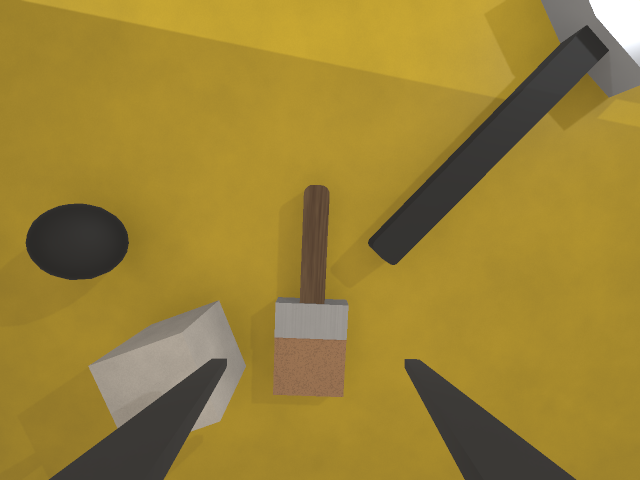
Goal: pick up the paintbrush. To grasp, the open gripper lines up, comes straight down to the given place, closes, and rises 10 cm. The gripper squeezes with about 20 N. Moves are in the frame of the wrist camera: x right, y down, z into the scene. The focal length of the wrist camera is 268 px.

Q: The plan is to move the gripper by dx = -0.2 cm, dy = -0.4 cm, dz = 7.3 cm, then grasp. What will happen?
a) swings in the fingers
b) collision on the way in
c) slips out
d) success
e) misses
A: d

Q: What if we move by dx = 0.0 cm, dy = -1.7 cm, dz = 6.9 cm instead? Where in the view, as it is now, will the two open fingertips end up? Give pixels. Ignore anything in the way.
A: (260, 295) and (374, 296)

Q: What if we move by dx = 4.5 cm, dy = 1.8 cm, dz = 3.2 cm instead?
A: (323, 368) and (464, 369)
